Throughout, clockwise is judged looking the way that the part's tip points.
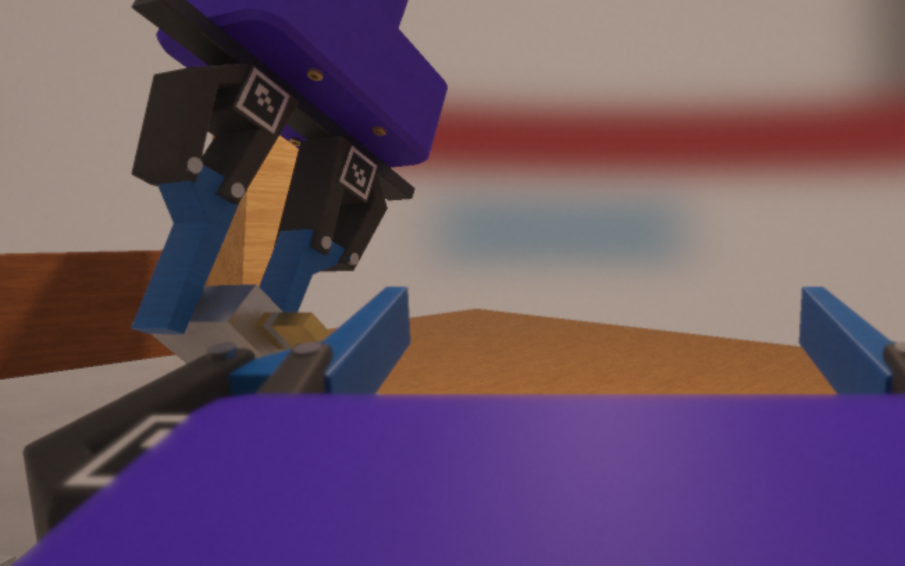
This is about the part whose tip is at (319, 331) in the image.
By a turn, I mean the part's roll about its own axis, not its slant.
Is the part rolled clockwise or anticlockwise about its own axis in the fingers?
anticlockwise
